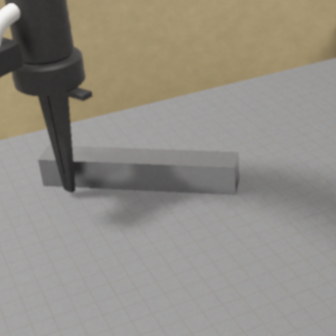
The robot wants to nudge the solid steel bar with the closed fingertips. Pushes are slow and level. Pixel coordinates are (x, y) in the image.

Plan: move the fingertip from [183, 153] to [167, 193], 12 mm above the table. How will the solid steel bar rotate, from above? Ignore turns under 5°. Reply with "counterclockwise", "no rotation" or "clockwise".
clockwise
